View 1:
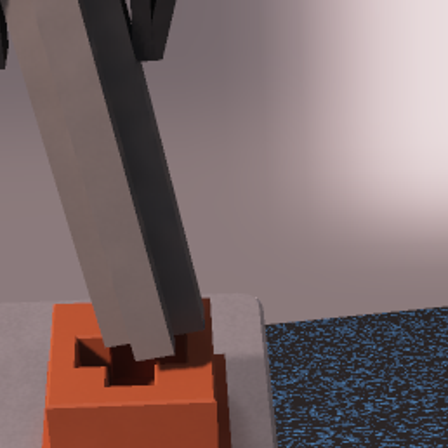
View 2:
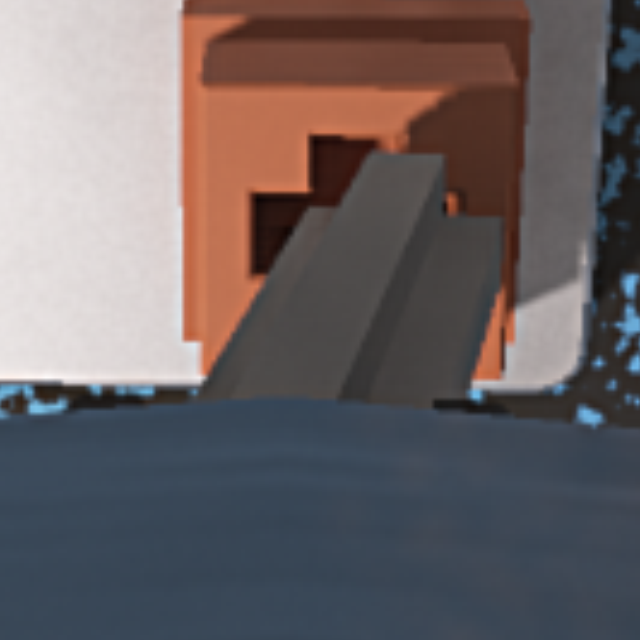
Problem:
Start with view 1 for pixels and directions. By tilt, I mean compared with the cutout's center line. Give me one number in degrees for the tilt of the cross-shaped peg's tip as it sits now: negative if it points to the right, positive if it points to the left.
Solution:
-10°
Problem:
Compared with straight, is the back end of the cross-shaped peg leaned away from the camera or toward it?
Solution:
Away from the camera
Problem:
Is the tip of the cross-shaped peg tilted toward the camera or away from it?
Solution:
toward
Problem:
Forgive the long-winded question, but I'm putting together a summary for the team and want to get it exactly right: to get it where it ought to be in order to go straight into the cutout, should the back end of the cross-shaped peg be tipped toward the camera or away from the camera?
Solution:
Toward
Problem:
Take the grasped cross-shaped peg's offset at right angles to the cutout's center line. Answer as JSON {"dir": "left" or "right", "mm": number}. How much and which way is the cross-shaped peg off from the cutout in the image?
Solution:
{"dir": "right", "mm": 3.6}
